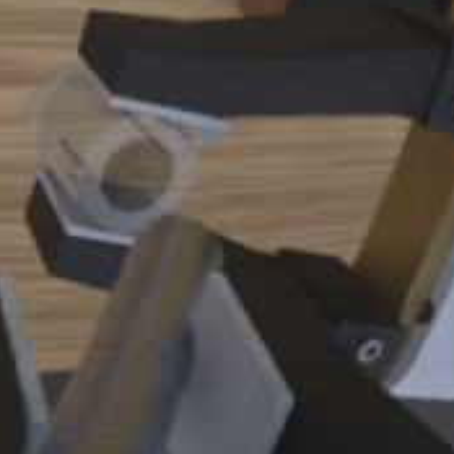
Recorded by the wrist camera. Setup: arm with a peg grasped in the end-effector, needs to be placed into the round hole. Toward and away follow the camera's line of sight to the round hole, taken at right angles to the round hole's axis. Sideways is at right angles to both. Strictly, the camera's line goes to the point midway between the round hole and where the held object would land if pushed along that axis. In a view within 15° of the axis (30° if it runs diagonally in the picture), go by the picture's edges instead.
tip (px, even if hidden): (178, 250)
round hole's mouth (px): (137, 176)
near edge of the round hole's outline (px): (115, 150)
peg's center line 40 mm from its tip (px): (104, 445)
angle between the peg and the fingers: 29°
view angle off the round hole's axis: 33°
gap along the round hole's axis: 28.3 mm
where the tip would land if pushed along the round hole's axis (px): (109, 169)
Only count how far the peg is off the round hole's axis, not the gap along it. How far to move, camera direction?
4.6 mm away from the camera.
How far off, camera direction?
4.6 mm too close to the camera.
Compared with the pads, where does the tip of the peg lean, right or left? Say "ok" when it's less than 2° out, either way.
right
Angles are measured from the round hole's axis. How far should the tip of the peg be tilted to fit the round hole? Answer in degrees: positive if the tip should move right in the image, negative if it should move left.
-27°
